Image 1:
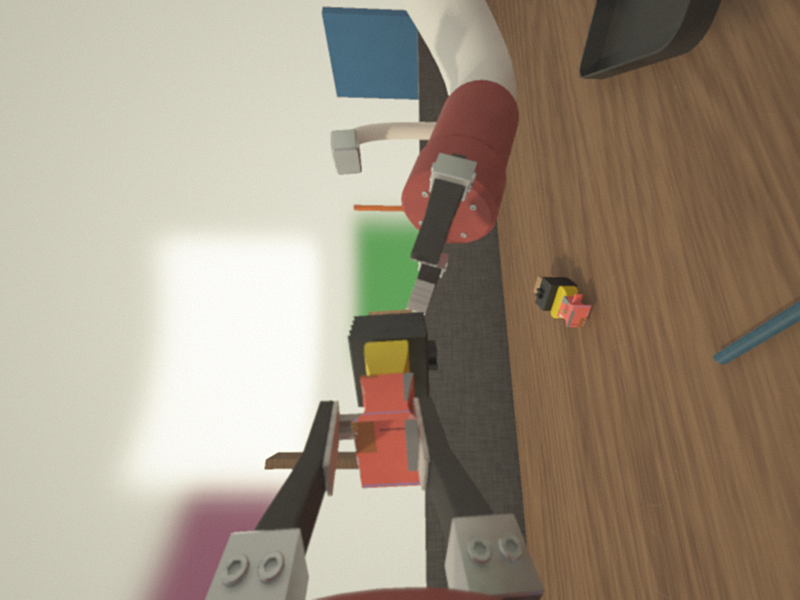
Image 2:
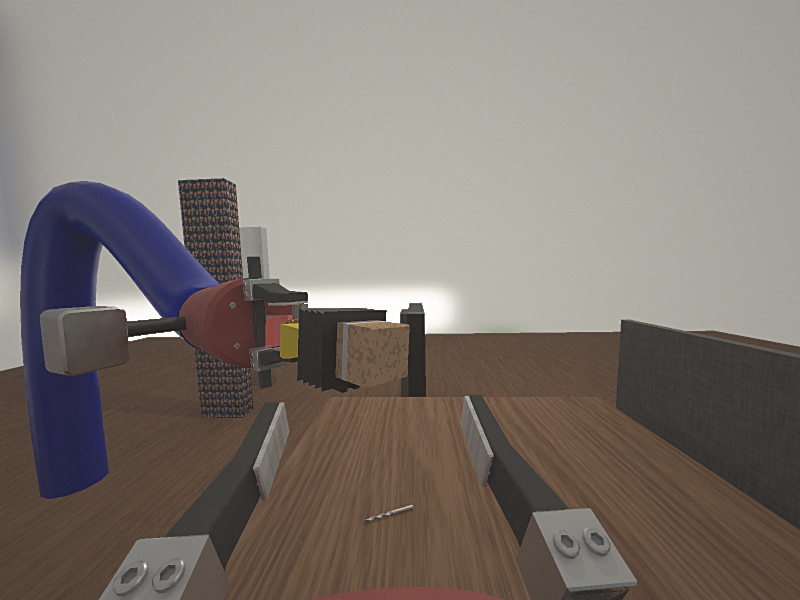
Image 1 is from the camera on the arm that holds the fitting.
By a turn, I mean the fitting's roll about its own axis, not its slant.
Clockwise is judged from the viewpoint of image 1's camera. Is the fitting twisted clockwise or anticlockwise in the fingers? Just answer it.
anticlockwise

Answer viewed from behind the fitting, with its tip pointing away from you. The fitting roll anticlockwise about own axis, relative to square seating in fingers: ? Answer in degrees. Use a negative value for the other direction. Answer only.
5
